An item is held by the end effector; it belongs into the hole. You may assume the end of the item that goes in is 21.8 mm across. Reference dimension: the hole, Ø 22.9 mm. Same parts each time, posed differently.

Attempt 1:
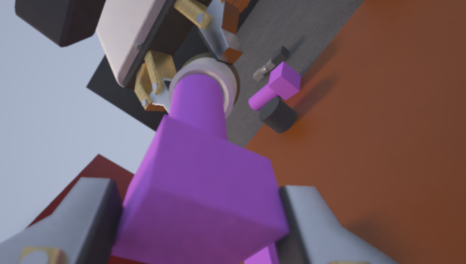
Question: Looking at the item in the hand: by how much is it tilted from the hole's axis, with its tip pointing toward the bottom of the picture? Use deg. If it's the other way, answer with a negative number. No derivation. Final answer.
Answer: -11.2

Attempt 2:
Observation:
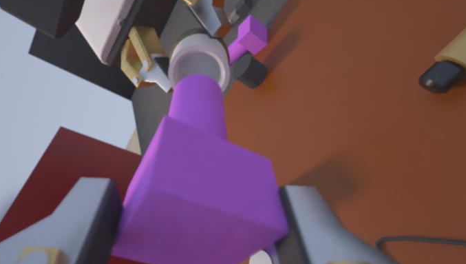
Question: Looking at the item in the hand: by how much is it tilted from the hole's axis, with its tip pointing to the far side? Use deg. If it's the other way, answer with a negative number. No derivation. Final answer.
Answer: 0.0

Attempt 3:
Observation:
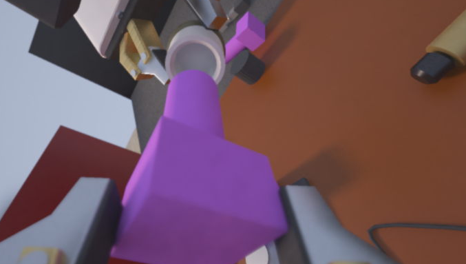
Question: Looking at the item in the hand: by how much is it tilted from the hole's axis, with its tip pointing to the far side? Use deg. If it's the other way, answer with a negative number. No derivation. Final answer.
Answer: -2.0

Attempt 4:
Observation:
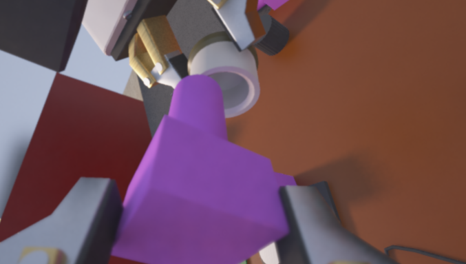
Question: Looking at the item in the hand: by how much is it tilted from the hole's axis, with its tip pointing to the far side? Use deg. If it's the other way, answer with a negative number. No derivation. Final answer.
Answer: 15.2

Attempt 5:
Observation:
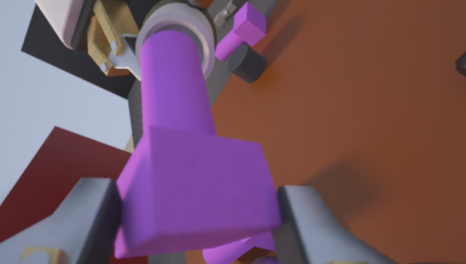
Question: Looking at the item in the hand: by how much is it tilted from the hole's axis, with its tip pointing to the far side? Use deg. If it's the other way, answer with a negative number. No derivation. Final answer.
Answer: -15.5

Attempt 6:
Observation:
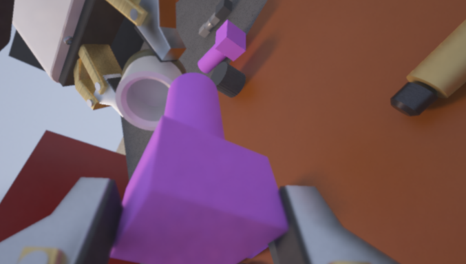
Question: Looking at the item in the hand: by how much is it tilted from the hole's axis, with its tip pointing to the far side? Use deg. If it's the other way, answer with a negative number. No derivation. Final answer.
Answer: 0.0

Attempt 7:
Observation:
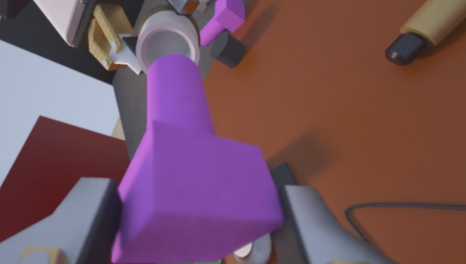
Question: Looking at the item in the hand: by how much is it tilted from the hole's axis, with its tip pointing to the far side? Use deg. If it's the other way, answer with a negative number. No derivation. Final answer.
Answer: -4.5

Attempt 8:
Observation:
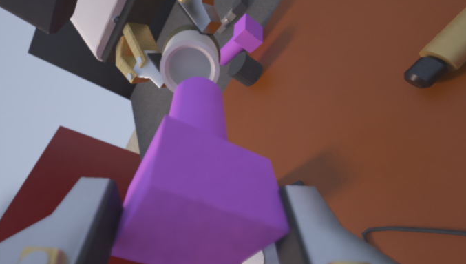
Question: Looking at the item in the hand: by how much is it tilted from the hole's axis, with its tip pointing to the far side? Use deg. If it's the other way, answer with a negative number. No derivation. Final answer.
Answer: 1.1
